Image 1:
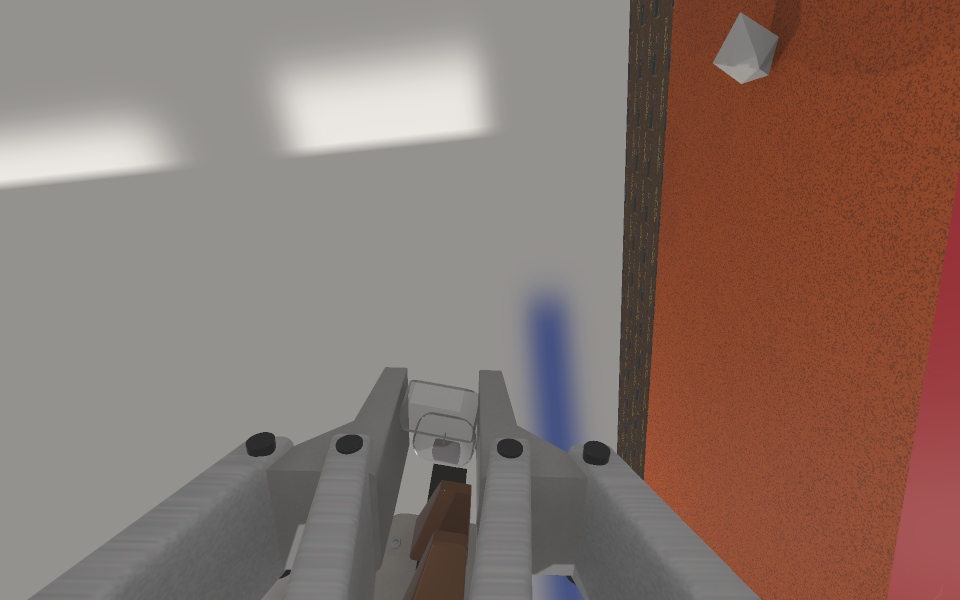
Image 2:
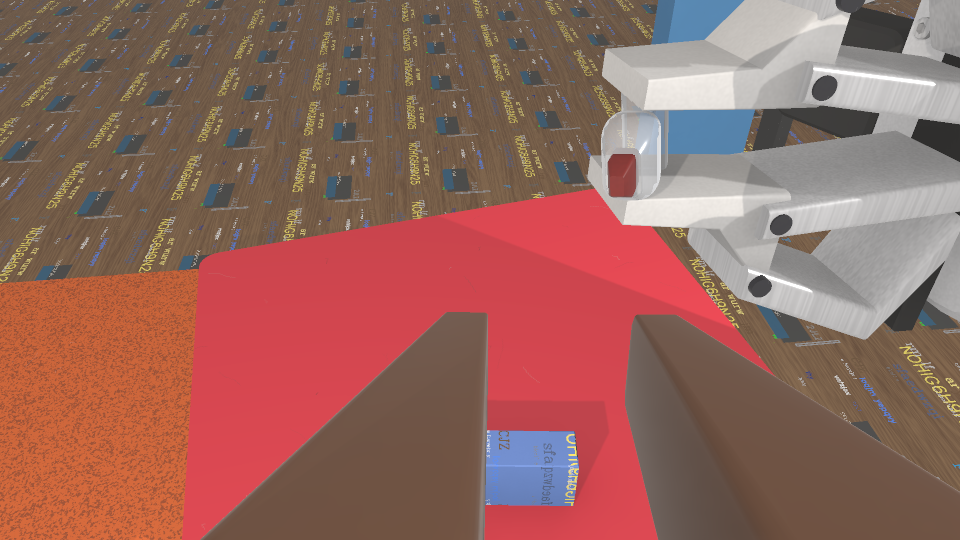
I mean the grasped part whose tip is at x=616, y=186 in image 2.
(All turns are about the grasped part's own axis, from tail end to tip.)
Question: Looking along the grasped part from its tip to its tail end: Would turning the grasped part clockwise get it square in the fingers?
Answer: yes
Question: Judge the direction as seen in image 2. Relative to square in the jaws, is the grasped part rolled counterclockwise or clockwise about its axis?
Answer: counterclockwise
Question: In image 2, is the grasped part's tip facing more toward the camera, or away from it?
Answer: toward
